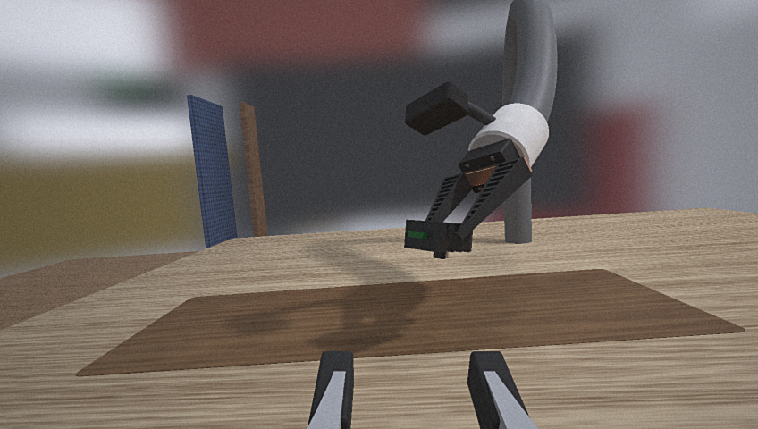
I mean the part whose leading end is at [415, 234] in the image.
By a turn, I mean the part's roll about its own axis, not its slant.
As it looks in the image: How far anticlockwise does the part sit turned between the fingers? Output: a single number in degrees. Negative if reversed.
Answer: -10
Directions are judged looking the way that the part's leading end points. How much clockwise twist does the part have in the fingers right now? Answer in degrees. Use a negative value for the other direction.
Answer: -10
